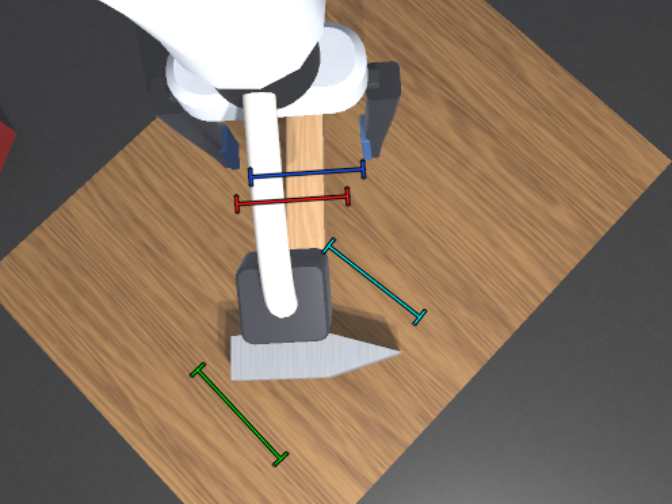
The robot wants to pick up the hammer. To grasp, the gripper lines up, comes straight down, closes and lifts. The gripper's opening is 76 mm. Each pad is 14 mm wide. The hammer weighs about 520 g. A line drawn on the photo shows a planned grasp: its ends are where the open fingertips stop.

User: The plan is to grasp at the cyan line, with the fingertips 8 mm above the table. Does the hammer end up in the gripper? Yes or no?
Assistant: No
